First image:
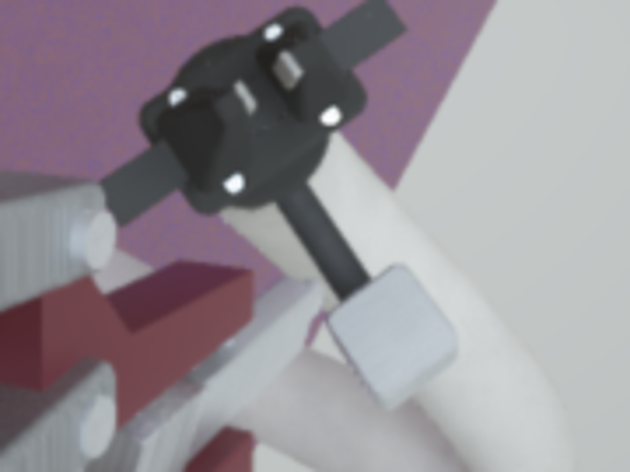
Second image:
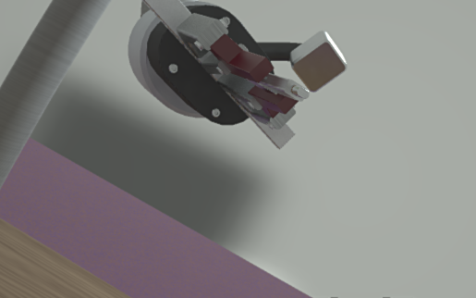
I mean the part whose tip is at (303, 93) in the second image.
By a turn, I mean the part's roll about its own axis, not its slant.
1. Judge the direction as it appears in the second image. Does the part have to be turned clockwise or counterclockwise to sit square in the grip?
Clockwise
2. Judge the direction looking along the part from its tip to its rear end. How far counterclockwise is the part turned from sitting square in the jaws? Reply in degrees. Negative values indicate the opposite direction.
+18
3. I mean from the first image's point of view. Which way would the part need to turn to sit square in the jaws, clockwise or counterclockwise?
Counterclockwise
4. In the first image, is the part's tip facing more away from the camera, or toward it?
Away
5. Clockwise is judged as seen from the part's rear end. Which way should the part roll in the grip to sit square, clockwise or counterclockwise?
Counterclockwise
